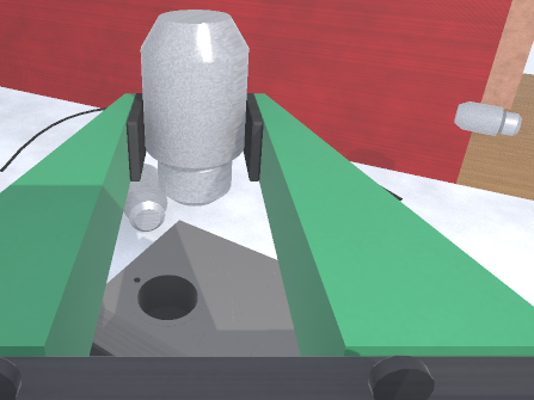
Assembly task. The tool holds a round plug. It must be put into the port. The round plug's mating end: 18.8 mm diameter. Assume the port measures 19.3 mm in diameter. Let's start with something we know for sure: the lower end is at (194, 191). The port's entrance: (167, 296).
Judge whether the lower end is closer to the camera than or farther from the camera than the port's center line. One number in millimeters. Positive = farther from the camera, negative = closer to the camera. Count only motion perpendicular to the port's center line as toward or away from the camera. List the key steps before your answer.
Lower end at (194, 191), port at (167, 296)
Gap along the axis ≈ 45.0 mm
Pushed straight in, it lands at (189, 320)
Its miss has a component of 23.6 px closer to the camera
Scale that way ≈ 2.5 px/mm
Offset = 23.6 / 2.5 = 9.4 mm
So: -9.4
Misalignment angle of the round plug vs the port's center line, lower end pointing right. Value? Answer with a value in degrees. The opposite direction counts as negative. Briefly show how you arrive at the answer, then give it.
Lower end at (194, 191)
30 mm back along its center line: (194, 82)
If it were straight, that would be at (199, 81)
The difference has a component of 4.6 px left
At about 4.28 px/mm, that's 4.6 / 4.28 = 1.1 mm
Its back end leans asin(1.1 / 30) = 2° that way, so its lower end points right
So: +2
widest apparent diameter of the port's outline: 60 px
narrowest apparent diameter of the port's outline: 45 px
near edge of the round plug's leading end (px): (195, 206)
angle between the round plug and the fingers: 90 degrees
